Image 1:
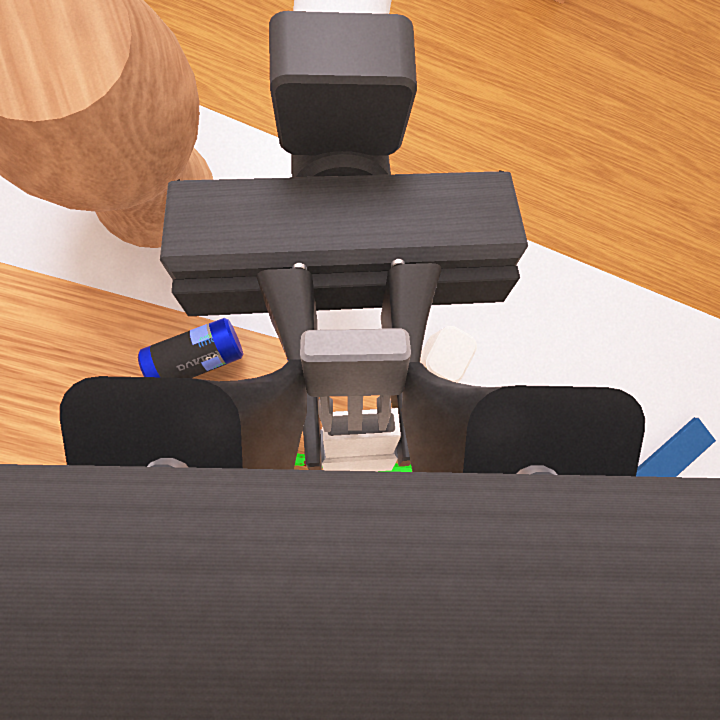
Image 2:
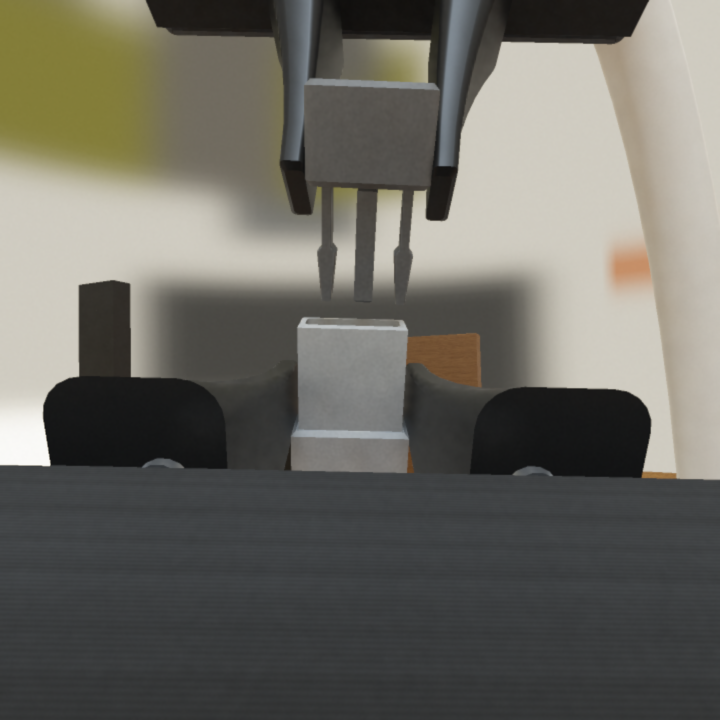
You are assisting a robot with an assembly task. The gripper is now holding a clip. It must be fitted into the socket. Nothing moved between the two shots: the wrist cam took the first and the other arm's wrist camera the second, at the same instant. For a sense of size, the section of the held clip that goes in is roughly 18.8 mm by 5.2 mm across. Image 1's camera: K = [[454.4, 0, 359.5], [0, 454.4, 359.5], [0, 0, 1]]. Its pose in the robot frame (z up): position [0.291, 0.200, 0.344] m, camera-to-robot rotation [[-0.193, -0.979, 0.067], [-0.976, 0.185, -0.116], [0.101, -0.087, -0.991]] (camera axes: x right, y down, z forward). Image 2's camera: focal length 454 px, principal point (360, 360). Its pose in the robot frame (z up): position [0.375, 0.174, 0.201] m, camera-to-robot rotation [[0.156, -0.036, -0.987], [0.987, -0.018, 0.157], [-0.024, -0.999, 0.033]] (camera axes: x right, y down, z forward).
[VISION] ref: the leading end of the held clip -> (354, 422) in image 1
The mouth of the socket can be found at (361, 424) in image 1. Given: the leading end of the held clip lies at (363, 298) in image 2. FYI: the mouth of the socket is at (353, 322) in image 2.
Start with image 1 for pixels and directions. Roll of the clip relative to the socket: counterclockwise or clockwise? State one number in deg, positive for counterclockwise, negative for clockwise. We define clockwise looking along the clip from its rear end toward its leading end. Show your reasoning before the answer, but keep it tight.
Across its leading end, its midline runs from (324, 423) to (385, 421)
Matched to the socket, that would run from (324, 424) to (385, 420)
So it's rolled about 2° clockwise
Final answer: -2
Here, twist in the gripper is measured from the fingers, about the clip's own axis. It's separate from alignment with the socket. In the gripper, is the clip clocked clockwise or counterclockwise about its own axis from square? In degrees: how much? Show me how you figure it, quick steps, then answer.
Across its leading end, its midline runs from (324, 423) to (385, 421)
Square in the fingers, that would run from (324, 422) to (385, 423)
So it's rolled about 3° counterclockwise
Final answer: 3° counterclockwise
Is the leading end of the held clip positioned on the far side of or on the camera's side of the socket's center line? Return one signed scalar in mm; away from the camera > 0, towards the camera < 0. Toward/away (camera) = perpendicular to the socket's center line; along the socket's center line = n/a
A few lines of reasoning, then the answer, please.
Image 1: leading end at (354, 422), socket at (361, 424)
Image 2: leading end at (363, 298), socket at (353, 322)
Let g be the gap along the axis, d the offset away from image 1's camera, and s the offset to the right in image 1
s ≈ -1.8 mm
In image 1 it looks 0.1 mm out along the axis: 0.28 g + 0.96 d + 0.02 s = 0.1
In image 2 it looks 4.9 mm out along the axis: 0.98 g - 0.21 d + 0.04 s = 4.9
Solving: g = 4.8 mm, d = -1.3 mm
Final answer: -1.3
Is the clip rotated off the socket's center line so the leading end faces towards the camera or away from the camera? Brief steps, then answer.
Leading end at (354, 422)
30 mm back along its center line: (355, 364)
If it were straight, that would be at (357, 383)
The difference has a component of 19.7 px away from the camera
At about 4.22 px/mm, that's 19.7 / 4.22 = 4.7 mm
Its rear end leans asin(4.7 / 30) = 9° that way, so its leading end points towards the camera
Final answer: towards
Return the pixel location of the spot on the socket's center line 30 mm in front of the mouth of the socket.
(365, 387)
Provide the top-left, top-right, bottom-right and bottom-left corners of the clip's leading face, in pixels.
(324, 414), (384, 413), (385, 430), (324, 432)
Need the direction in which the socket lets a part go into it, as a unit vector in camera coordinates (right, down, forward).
[-0.03, 0.41, 0.91]
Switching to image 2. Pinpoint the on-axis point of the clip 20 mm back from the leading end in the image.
(367, 197)
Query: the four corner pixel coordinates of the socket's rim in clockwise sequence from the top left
(307, 318), (398, 320), (401, 326), (304, 324)
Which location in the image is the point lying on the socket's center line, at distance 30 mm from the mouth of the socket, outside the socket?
(356, 167)
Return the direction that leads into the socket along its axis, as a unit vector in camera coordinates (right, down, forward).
[-0.03, 0.95, 0.30]
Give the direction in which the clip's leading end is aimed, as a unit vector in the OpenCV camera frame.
[-0.04, 0.90, 0.44]
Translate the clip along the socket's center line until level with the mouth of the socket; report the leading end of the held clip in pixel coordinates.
(362, 321)
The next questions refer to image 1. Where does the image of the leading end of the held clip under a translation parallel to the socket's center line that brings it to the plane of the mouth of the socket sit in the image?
(354, 427)
